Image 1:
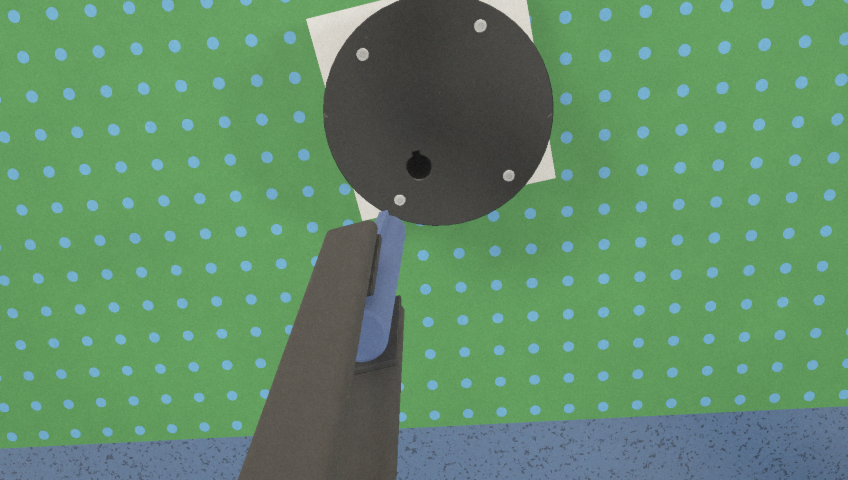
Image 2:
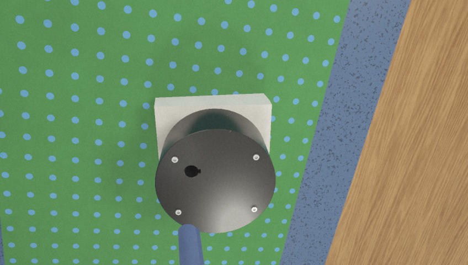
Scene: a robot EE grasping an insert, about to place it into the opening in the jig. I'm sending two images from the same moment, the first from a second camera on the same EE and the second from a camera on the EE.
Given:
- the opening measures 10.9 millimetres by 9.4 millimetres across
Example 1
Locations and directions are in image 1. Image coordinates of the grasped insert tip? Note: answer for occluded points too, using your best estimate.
(389, 231)
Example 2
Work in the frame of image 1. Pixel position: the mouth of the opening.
(419, 167)
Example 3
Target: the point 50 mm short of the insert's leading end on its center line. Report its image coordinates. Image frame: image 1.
(373, 288)
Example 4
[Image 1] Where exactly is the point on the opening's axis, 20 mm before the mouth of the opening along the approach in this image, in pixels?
(418, 180)
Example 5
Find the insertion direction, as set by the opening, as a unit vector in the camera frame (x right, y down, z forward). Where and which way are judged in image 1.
[0.00, -0.34, 0.94]
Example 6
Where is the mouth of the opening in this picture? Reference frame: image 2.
(191, 171)
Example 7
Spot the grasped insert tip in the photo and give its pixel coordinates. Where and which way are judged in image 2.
(187, 230)
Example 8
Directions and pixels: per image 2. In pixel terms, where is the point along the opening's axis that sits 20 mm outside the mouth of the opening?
(190, 187)
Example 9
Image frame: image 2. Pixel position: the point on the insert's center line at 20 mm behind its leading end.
(189, 260)
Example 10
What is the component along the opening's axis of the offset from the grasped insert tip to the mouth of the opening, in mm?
72.1 mm
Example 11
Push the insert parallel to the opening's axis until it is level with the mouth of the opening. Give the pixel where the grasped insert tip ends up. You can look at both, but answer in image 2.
(192, 162)
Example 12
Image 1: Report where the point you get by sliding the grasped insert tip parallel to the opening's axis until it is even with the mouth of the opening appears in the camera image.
(399, 169)
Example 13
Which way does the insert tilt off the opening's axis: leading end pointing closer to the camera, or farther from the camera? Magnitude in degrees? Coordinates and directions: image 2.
0°
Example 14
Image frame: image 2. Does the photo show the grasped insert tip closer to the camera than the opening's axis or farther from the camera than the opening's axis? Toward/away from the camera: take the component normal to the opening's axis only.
closer
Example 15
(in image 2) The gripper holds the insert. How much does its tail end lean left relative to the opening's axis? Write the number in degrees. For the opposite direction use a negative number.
-6
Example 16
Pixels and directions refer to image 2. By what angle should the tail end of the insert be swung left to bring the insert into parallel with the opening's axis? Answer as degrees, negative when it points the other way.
6
